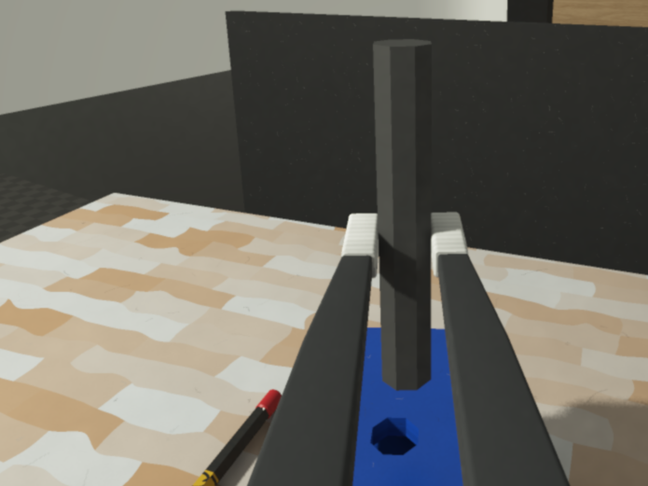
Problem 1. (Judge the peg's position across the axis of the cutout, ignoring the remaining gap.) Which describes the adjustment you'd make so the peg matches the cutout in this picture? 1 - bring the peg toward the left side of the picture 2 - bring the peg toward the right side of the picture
1
